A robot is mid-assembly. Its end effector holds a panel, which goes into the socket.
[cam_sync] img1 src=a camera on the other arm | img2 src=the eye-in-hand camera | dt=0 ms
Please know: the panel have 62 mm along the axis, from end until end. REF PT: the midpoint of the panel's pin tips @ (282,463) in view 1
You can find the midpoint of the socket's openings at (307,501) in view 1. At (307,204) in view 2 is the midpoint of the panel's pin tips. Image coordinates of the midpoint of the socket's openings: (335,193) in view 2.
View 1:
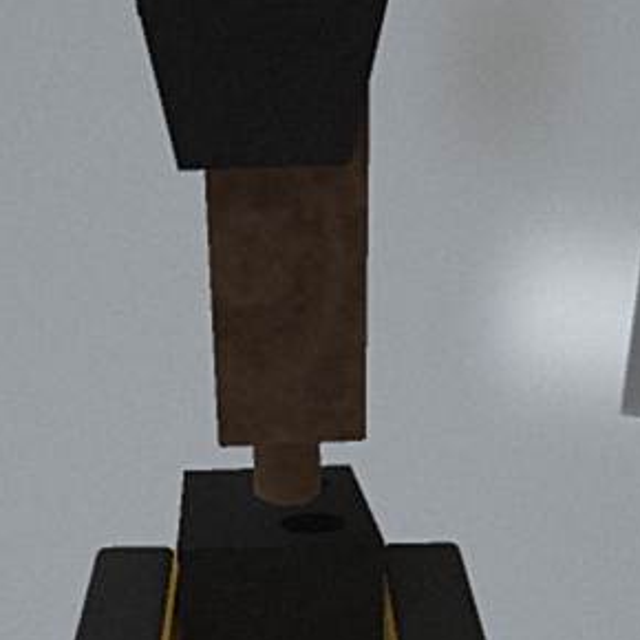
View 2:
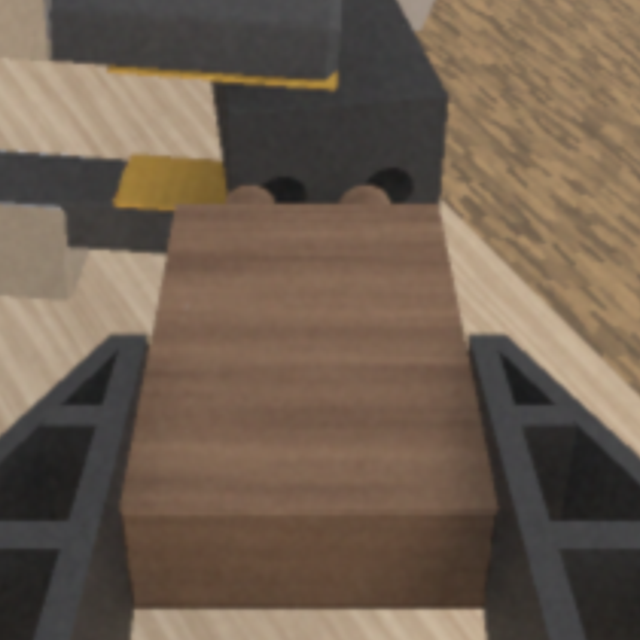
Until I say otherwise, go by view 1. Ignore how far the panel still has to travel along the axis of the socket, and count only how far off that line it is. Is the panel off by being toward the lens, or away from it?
Toward the lens, 5.9 mm.

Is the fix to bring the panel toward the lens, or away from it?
Away from the lens, 5.9 mm.

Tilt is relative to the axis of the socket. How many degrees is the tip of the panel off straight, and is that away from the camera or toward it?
8.6°, away from the camera

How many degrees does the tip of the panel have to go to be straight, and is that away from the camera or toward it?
8.6°, toward the camera

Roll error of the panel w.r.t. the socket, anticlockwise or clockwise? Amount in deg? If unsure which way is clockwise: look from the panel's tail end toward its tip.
0.1° anticlockwise
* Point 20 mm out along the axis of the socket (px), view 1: (304,349)
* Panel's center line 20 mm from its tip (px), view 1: (279,306)
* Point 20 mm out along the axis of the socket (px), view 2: (359,273)
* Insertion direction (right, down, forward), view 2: [-0.15, -0.49, 0.86]
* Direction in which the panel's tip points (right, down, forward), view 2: [0.00, -0.49, 0.87]
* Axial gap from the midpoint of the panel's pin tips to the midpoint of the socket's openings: 6.8 mm
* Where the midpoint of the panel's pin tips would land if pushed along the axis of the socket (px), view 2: (300,179)
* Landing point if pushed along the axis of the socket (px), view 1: (284,516)

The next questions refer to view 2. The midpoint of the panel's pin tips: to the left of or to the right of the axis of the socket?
Left

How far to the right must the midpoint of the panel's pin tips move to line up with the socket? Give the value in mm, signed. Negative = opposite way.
+4.8
